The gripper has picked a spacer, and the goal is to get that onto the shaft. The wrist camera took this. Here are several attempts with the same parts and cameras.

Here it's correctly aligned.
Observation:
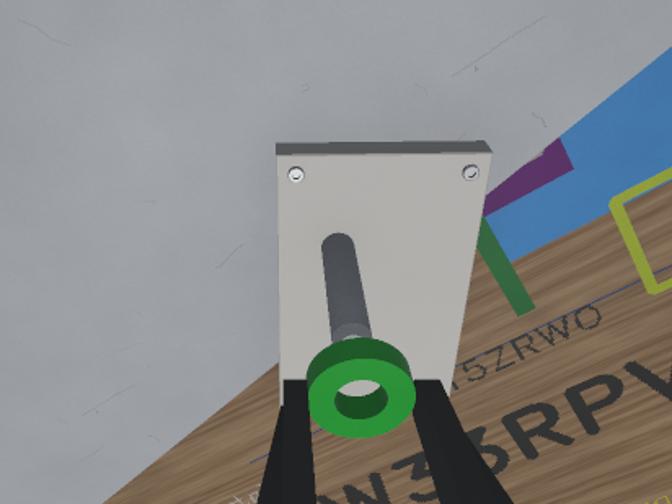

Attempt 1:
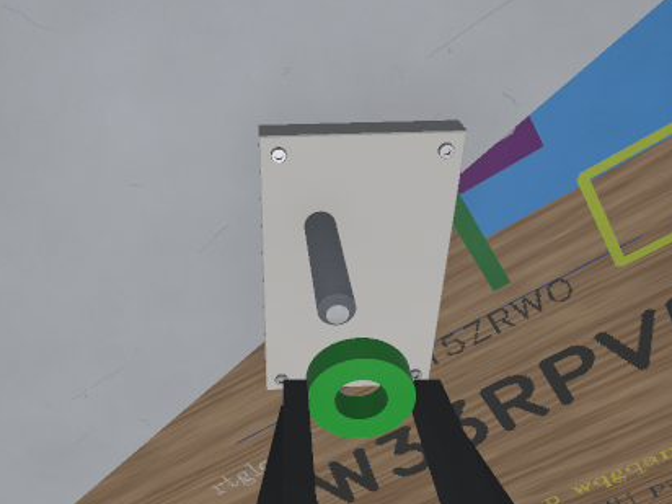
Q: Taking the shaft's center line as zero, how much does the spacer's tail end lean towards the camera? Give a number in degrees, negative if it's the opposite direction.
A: 1
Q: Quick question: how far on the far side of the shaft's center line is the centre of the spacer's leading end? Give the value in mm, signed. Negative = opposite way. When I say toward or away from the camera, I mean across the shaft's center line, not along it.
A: 2.3
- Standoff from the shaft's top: 20.2 mm

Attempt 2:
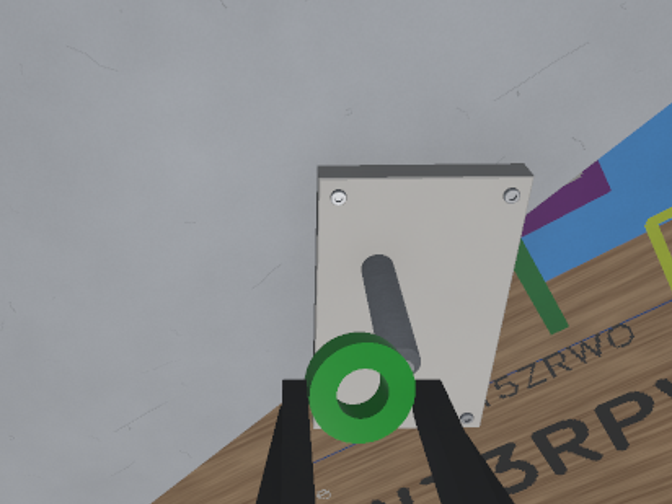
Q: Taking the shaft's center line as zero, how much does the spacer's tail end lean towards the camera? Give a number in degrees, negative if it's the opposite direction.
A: 17
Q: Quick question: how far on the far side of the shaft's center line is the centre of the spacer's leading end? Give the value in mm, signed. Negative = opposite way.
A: -7.5
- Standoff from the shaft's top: 9.3 mm

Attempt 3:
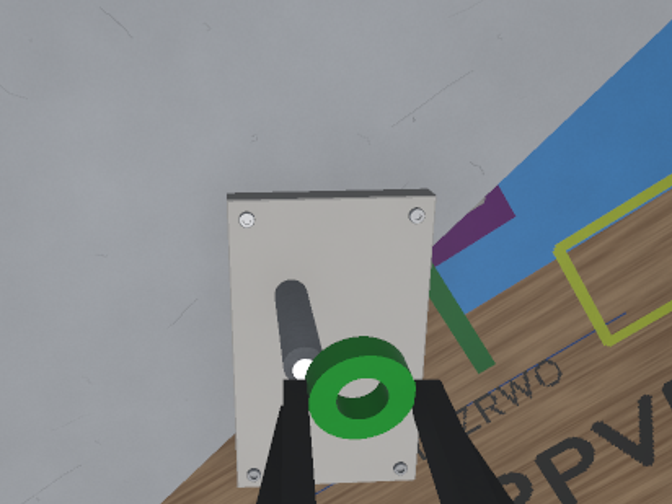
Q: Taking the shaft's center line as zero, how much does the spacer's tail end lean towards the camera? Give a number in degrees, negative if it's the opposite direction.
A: -10
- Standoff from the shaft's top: 4.5 mm

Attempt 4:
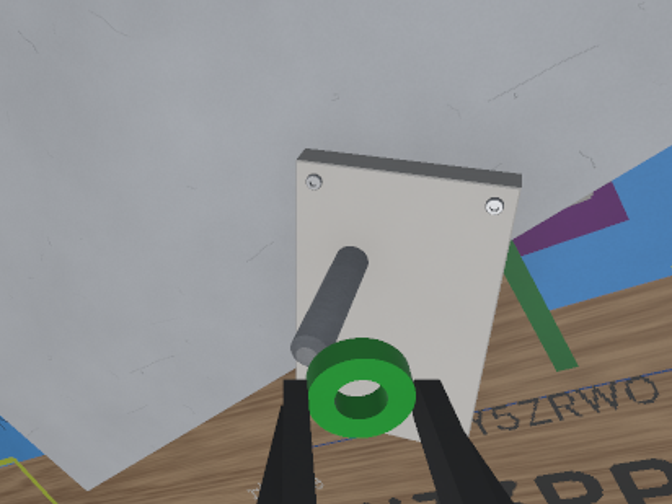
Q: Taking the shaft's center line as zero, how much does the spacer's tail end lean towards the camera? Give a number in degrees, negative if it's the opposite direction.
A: 5
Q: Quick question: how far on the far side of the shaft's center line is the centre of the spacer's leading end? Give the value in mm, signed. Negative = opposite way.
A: -5.6
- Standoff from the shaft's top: 5.7 mm

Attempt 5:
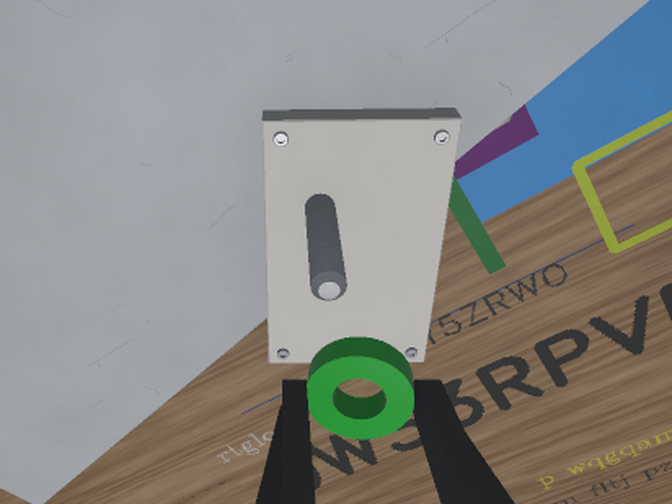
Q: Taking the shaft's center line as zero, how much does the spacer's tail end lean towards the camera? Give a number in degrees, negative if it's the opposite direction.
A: 5
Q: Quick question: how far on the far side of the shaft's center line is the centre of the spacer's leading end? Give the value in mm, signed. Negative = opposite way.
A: 1.1
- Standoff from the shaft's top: 31.5 mm

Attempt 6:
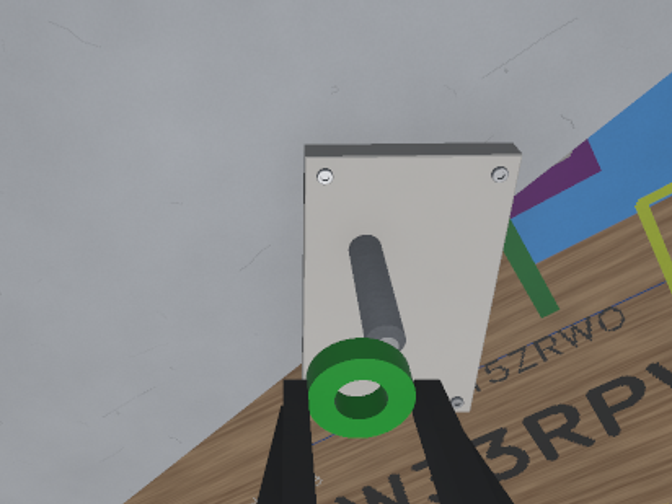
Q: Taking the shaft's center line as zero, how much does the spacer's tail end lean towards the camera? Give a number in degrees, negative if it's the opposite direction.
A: 0
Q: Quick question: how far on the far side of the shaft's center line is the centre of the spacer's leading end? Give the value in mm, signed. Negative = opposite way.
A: -2.1
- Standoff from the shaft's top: 10.9 mm

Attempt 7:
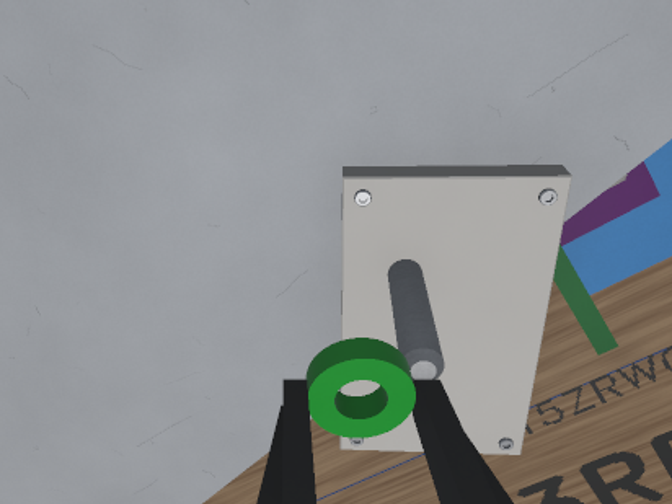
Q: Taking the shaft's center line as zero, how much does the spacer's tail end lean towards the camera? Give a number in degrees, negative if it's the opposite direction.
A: -5
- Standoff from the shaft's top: 2.6 mm
